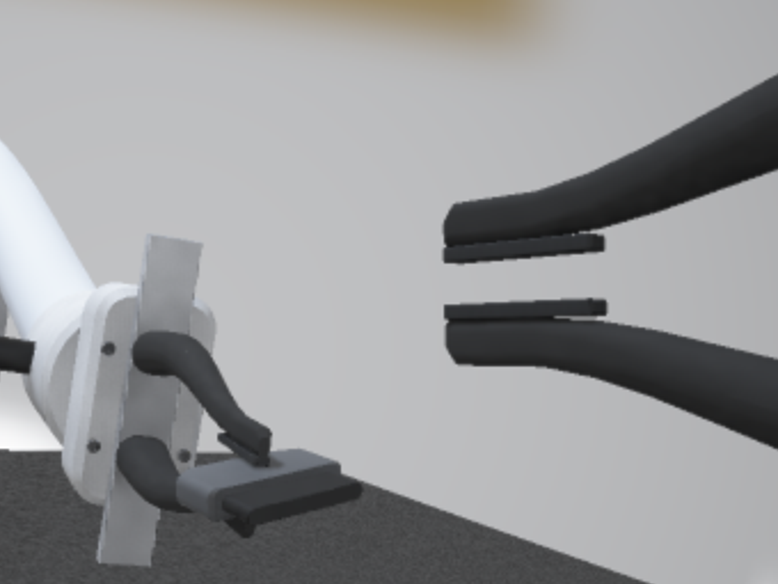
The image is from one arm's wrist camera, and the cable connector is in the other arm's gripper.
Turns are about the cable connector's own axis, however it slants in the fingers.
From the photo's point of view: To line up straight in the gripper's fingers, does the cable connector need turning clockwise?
Yes
